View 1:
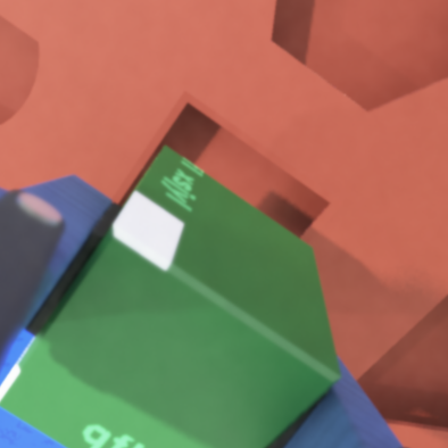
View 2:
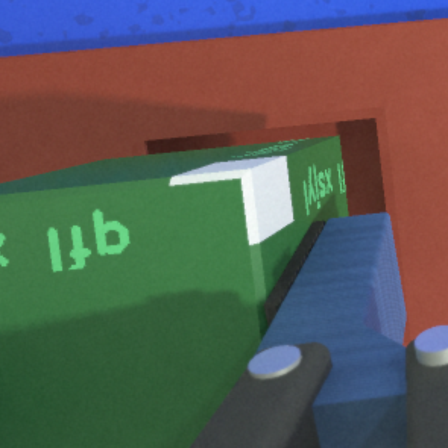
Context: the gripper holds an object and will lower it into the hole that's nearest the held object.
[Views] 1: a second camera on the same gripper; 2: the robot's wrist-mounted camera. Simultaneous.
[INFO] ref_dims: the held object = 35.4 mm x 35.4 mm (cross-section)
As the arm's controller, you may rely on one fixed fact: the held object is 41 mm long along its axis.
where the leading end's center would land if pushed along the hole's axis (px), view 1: [199, 221]
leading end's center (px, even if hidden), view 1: [189, 259]
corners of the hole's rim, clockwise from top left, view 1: [187, 102], [331, 204], [228, 322], [96, 234]
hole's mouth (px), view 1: [209, 220]
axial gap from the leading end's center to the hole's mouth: 21.0 mm
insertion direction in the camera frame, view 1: [0.13, -0.35, 0.93]

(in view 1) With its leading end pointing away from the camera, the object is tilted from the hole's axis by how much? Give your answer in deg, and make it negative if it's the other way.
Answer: 0
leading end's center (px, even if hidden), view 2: [239, 255]
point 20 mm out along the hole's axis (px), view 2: [232, 266]
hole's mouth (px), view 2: [273, 239]

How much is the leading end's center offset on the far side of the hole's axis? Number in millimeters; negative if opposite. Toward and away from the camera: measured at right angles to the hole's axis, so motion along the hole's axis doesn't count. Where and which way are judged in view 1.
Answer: 1.0
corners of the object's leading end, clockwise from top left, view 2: [113, 163], [335, 140], [359, 344], [141, 372]
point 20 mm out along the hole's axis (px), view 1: [201, 256]
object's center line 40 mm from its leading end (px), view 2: [108, 339]

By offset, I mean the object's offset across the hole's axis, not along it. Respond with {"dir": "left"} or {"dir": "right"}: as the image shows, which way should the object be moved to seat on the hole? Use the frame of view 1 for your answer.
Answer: {"dir": "right"}
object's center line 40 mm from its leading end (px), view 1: [155, 387]

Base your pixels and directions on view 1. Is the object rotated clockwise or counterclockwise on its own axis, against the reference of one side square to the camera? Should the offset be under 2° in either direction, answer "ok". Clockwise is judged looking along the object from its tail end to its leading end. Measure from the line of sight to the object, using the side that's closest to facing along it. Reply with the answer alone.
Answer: clockwise
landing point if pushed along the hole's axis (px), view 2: [281, 229]
